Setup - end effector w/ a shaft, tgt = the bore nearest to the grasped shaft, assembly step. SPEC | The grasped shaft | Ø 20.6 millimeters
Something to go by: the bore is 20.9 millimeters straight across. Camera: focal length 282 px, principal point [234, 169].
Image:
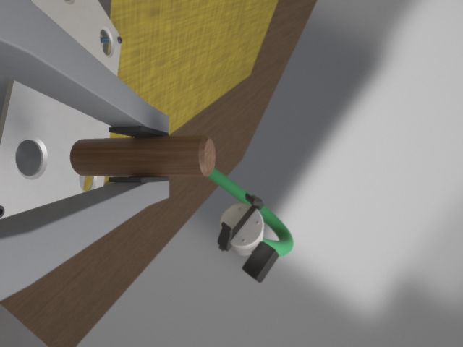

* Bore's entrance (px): [32, 157]
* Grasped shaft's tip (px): [81, 157]
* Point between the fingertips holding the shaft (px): [154, 157]
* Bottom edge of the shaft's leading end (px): [82, 172]
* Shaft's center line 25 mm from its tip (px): [121, 157]
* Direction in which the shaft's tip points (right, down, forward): [-0.97, 0.00, 0.24]
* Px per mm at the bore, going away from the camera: 1.3
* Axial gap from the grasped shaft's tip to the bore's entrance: 29.4 mm
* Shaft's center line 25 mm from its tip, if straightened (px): [126, 158]
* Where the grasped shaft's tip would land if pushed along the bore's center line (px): [30, 156]
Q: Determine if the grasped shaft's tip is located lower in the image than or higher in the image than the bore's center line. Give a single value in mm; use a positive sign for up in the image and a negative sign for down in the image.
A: 0.5
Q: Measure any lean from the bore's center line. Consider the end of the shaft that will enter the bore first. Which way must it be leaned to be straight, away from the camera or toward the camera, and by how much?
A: Toward the camera, 12°
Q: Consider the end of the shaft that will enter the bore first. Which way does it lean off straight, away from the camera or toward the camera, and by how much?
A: Away from the camera, 12°
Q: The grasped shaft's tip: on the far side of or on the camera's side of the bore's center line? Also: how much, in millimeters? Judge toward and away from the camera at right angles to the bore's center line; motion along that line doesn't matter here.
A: 1.8 mm to the camera's side
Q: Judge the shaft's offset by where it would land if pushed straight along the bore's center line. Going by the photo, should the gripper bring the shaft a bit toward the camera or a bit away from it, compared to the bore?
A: A bit away from the camera, 1.8 mm.
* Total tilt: 12°
